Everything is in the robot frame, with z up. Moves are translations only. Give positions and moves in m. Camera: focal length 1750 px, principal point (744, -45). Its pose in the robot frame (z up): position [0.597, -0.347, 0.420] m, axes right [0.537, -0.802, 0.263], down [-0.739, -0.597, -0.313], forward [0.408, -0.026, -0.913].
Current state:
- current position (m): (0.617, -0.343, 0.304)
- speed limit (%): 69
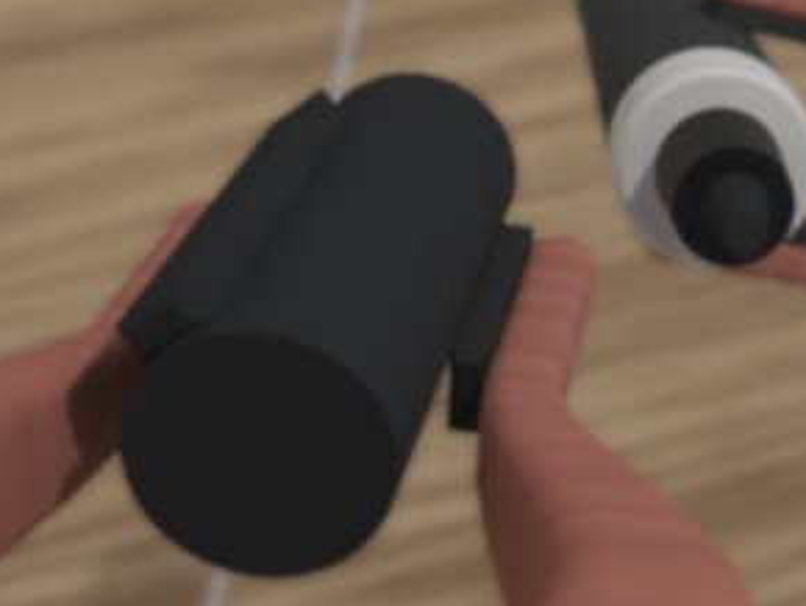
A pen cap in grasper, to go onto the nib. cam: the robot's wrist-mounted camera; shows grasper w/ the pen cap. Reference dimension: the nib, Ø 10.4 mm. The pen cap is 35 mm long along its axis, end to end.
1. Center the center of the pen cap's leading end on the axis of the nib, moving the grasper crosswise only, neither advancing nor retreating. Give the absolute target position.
(0.627, -0.365, 0.304)
